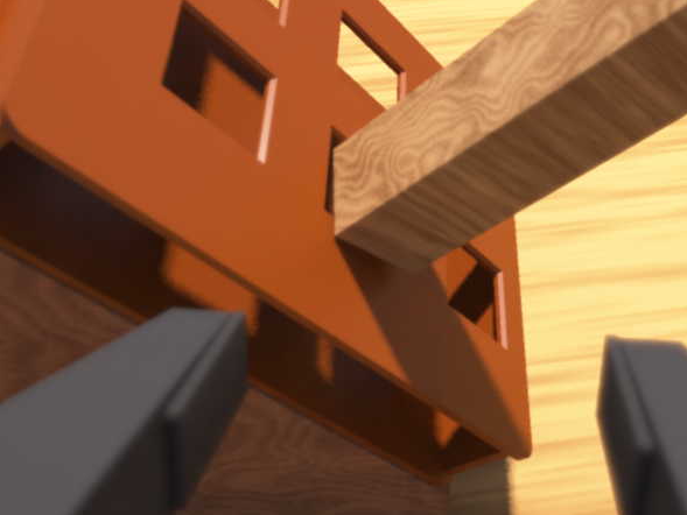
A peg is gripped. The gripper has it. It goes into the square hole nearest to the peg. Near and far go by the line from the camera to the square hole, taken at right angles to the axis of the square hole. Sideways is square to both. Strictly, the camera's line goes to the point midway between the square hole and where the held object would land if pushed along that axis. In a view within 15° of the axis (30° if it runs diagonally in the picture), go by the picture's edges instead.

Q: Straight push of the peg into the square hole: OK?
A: Not yet. Tilt the peg's back end 4° toward the bottom of the picture and 5° away from the viewer, pivoting on its tip. Turn it 7° clockwise, as seen from its back end. Shift the peg 4 mm toward the top of the picture and 4 mm away from the viewer. Then slide it straight in.

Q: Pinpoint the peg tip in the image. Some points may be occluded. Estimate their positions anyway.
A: (371, 213)

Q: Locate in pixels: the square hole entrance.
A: (366, 196)

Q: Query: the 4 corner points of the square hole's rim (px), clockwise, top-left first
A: (334, 130), (400, 187), (399, 263), (327, 208)

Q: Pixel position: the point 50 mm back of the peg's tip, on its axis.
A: (543, 100)

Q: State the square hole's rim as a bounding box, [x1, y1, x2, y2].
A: [327, 130, 400, 263]

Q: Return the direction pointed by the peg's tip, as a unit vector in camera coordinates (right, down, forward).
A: [-0.72, 0.40, 0.57]

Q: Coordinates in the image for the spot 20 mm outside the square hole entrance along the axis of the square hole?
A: (434, 159)

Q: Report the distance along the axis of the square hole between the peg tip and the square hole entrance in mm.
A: 1 mm

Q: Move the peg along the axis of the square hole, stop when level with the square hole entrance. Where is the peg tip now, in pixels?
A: (366, 216)
